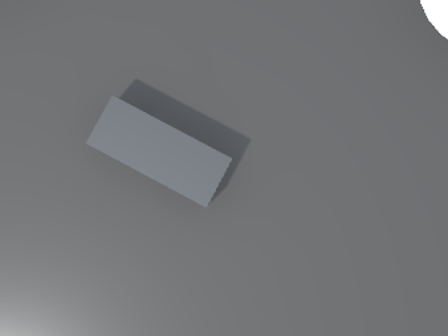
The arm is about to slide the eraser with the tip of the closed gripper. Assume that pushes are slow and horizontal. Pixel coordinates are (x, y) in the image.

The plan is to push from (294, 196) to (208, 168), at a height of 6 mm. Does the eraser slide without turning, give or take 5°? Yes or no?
Yes
